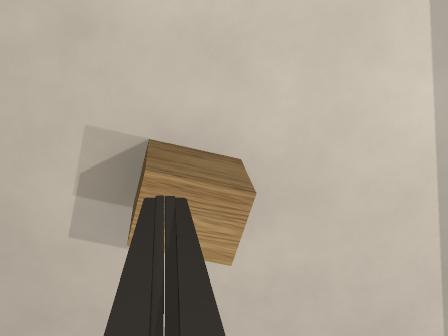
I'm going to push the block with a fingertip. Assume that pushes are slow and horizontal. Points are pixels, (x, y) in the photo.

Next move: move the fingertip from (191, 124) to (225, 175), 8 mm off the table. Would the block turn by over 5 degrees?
Yes
